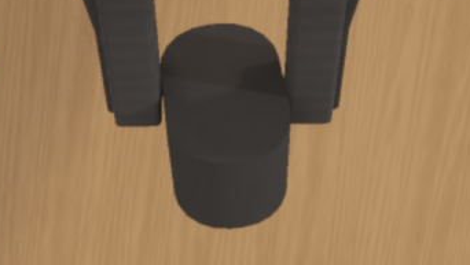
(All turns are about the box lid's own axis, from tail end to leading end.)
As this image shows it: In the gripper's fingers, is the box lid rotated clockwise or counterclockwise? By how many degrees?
Counterclockwise, 7°
